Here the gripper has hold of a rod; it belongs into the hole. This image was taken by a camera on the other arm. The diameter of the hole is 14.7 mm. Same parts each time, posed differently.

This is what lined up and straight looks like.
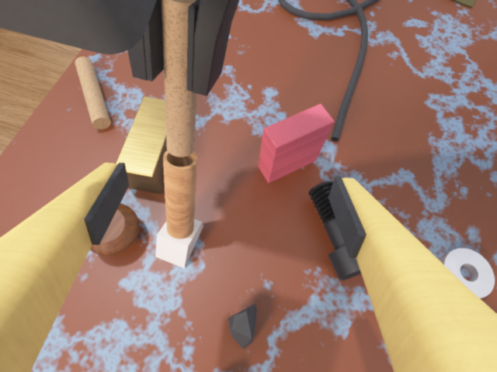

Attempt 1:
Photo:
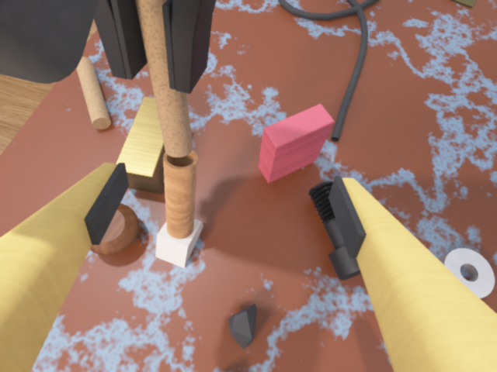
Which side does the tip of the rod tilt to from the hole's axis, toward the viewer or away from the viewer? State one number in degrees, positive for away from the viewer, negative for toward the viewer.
-3
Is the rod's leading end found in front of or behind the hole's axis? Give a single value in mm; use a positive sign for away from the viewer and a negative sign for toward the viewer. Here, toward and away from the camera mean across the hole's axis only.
-2.1
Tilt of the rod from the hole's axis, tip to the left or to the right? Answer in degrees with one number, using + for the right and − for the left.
+7
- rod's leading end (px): [179, 148]
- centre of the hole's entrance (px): [180, 157]
